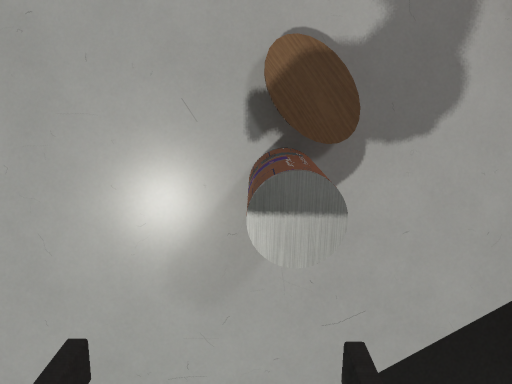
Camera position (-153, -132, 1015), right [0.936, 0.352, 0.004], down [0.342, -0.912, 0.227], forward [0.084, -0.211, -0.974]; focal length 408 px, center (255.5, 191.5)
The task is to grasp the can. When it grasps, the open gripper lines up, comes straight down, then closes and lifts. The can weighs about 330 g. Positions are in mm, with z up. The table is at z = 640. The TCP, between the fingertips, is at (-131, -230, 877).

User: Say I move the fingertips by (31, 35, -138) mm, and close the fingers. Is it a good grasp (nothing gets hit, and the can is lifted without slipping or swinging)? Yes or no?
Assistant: Yes
